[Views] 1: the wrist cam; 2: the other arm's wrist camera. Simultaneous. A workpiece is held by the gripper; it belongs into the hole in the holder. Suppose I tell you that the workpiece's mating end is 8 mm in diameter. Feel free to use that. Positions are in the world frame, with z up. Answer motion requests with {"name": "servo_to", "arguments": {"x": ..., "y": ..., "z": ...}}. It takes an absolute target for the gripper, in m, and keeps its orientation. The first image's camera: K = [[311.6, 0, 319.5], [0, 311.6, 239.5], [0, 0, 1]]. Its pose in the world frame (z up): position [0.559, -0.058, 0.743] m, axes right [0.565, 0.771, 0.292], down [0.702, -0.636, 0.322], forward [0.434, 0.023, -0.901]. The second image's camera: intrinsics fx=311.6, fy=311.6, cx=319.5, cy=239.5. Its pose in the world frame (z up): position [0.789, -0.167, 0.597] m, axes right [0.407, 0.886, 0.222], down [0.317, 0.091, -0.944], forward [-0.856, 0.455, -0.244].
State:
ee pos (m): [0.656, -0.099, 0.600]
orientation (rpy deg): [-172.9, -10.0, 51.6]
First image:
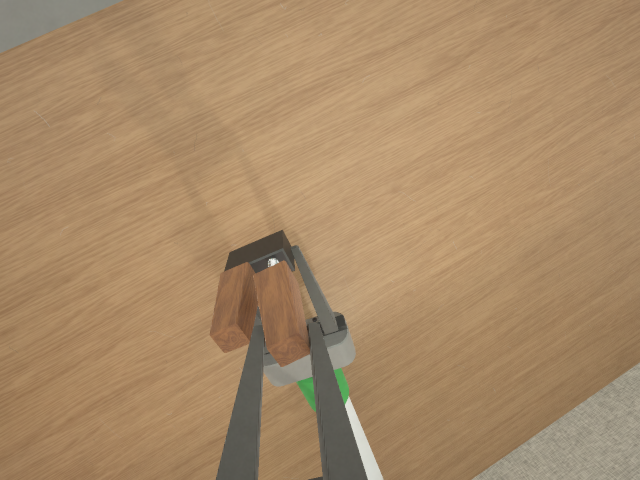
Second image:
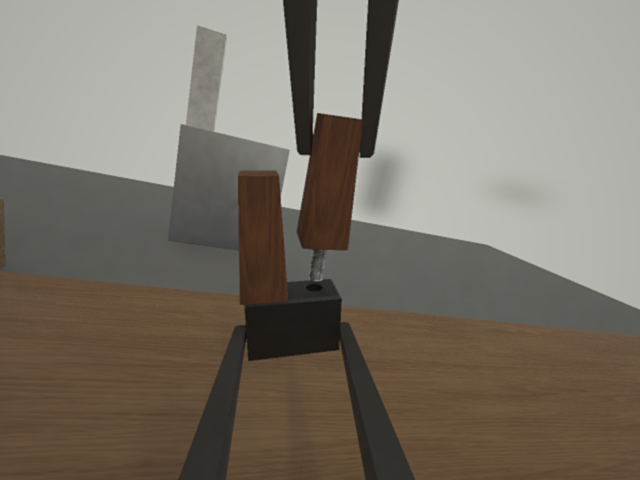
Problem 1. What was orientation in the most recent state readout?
[-172.9, -10.0, 51.6]

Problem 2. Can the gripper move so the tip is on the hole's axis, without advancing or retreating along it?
{"name": "servo_to", "arguments": {"x": 0.660, "y": -0.101, "z": 0.599}}
